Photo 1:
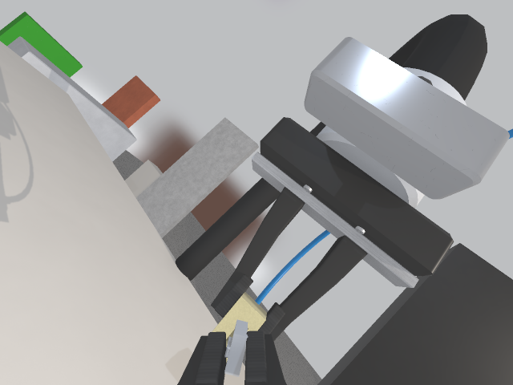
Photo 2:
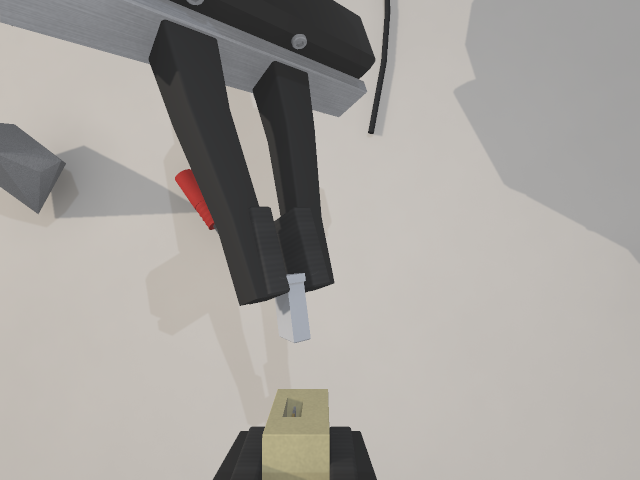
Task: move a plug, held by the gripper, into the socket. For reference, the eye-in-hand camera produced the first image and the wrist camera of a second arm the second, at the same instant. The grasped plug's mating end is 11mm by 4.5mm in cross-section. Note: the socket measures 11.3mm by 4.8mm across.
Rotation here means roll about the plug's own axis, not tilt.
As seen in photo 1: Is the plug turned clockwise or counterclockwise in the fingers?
Clockwise
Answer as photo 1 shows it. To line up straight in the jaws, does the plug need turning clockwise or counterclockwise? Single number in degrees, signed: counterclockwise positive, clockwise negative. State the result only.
+15
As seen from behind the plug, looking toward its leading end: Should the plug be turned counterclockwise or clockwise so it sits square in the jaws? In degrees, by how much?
15° counterclockwise
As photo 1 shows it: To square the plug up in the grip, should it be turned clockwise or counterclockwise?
Counterclockwise
